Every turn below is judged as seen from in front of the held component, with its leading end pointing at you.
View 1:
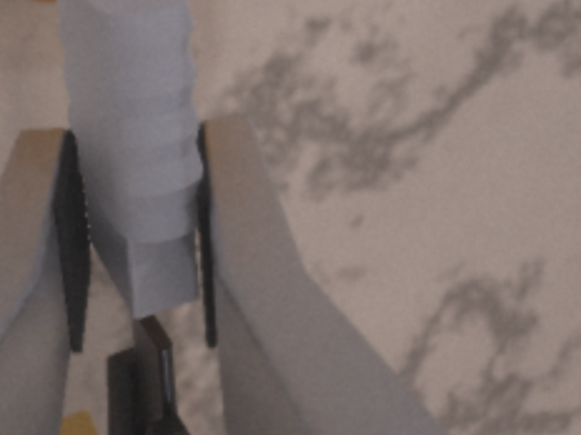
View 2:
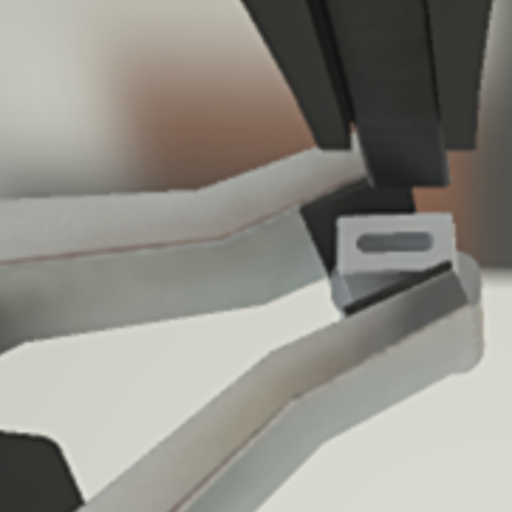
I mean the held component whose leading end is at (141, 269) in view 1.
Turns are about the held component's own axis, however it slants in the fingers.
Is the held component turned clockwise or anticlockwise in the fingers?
clockwise

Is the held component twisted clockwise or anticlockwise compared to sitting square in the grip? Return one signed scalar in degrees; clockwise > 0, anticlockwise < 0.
+22

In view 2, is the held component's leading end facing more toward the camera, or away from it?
toward
